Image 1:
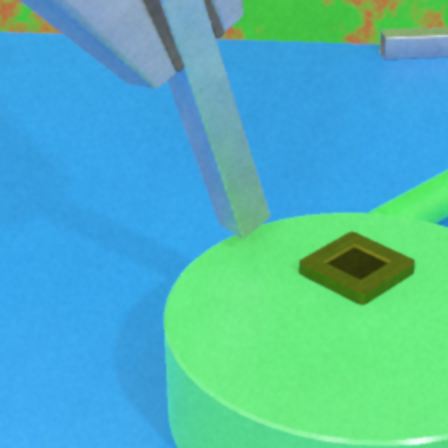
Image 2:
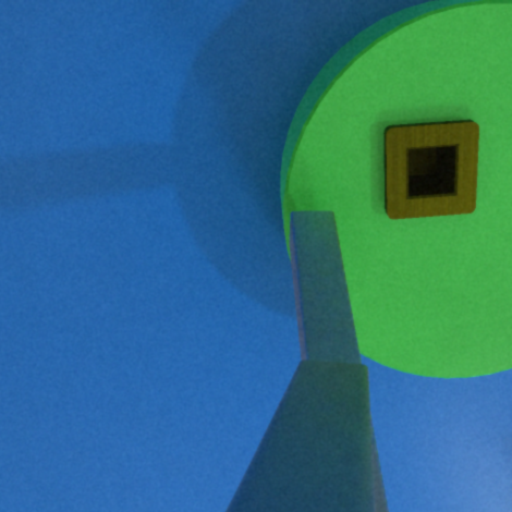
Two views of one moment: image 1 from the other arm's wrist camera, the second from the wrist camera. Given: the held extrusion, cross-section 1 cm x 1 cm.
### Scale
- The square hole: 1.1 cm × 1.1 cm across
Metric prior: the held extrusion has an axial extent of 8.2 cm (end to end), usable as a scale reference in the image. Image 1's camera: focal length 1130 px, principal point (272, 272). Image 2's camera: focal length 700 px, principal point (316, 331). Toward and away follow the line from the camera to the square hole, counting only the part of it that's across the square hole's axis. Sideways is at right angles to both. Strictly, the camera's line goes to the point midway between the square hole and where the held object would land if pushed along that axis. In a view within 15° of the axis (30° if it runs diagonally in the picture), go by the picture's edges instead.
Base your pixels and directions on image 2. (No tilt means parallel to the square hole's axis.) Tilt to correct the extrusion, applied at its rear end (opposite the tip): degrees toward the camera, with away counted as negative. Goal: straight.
18°
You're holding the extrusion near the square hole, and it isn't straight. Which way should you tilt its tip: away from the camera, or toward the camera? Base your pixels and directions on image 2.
away
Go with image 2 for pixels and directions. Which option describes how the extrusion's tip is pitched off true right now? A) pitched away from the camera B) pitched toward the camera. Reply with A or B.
B
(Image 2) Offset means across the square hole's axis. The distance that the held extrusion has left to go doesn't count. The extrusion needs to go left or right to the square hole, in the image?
Right
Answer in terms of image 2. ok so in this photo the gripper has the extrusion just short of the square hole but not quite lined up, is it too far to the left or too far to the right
too far to the left
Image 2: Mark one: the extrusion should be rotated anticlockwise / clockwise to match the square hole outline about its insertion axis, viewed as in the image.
anticlockwise
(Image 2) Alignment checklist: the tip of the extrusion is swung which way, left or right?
right
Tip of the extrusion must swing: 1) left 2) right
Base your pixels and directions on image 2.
1
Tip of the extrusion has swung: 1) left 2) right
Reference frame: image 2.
2
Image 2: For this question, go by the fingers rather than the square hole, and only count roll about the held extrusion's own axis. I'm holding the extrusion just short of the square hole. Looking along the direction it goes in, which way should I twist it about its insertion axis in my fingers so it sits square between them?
Counterclockwise
